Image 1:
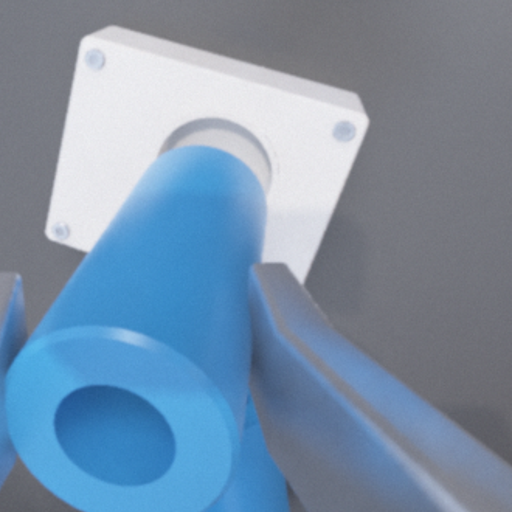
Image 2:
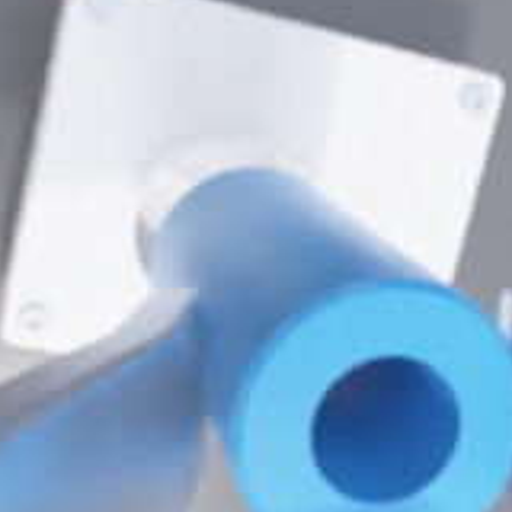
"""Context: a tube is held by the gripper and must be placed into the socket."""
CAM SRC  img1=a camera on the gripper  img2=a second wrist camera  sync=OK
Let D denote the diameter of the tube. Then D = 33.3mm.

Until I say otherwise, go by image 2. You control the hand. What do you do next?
It's lined up and straight, so push it straight in.
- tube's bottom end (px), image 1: [199, 208]
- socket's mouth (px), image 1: [212, 173]
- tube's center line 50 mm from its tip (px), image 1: [156, 323]
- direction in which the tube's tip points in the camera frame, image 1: [0.24, -0.34, 0.91]
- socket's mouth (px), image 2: [226, 235]
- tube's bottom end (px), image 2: [251, 266]
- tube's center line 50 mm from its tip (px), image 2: [325, 357]
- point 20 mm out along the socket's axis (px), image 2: [245, 258]
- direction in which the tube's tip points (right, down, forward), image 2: [-0.27, -0.25, 0.93]
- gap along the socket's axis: 25 mm
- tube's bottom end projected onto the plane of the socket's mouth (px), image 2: [226, 235]
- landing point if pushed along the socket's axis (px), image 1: [212, 173]
